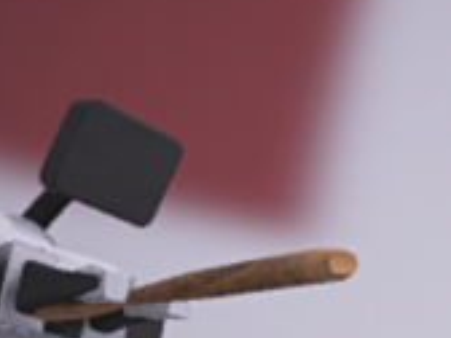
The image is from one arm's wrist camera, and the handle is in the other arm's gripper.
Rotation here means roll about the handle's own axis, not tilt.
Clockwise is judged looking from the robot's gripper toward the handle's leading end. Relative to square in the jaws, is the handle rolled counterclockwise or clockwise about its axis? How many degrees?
18° clockwise

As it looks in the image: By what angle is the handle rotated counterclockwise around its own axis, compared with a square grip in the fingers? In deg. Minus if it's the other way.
18

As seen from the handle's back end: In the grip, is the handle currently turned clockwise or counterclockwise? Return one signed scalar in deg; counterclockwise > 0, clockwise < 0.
-18

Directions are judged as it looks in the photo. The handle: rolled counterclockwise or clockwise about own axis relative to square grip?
Counterclockwise
